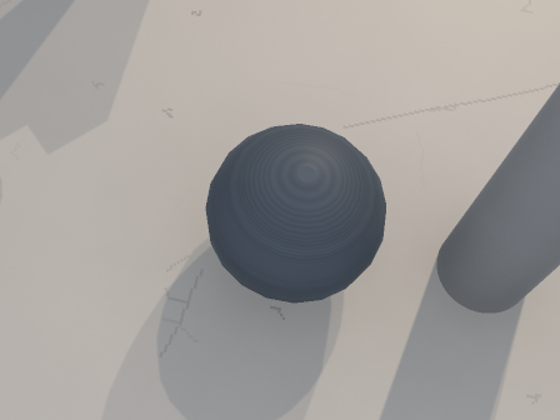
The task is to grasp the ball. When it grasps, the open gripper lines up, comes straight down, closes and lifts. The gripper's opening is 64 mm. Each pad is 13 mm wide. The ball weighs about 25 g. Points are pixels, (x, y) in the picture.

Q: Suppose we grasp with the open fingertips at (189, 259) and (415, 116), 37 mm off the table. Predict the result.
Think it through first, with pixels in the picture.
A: Way in: clear.
The fingers overlap it by 6 mm from their tips.
They meet a corner or a slope.
That's too steep for friction to hold.
Answer: It slips out of the fingers as they lift.
